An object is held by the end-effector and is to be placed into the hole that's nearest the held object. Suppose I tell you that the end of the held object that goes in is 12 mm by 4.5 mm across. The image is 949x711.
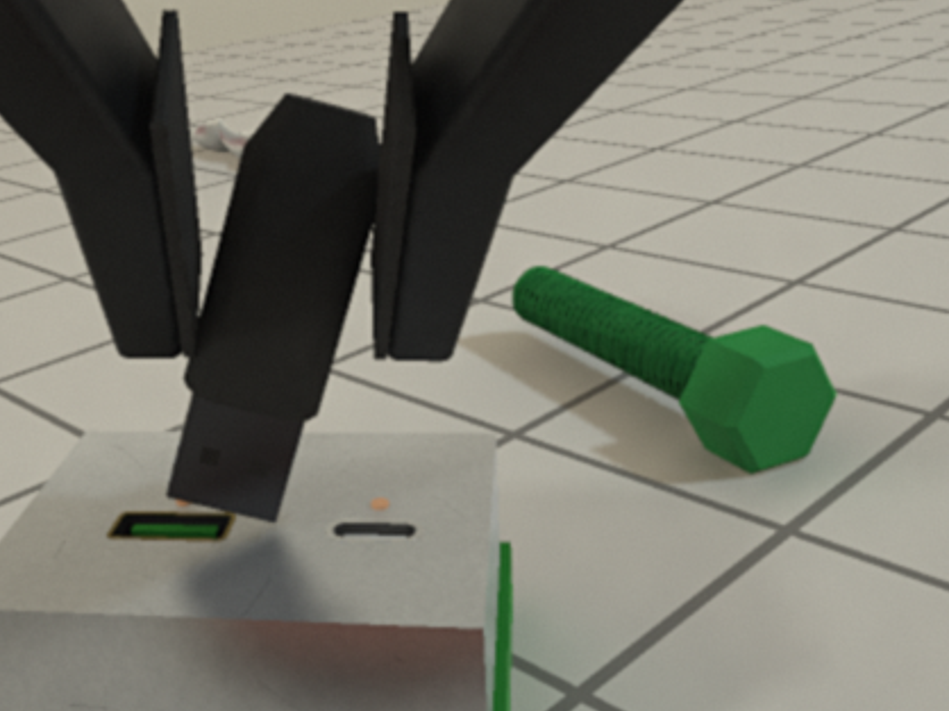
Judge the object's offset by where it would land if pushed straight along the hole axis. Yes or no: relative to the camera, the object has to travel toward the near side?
No
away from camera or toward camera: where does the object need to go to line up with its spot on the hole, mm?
away from camera, 2.8 mm
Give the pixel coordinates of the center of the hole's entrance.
(171, 526)
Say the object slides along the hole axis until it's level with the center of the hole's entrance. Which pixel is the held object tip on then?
(224, 531)
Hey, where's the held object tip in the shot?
(221, 502)
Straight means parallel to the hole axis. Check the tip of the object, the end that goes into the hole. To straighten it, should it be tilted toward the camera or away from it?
Away from it
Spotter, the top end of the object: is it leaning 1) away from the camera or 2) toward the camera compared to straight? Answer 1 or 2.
1
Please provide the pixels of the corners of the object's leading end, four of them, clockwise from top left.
(168, 480), (275, 506), (276, 524), (165, 498)
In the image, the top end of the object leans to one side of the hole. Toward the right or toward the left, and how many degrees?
Toward the right, 20°
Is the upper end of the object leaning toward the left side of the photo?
No
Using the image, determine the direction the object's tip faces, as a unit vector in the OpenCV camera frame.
[-0.26, 0.94, 0.23]
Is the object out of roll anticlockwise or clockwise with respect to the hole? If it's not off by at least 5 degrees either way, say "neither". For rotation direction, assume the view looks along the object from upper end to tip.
anticlockwise
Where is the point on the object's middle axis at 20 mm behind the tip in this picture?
(269, 328)
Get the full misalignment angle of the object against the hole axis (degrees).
20
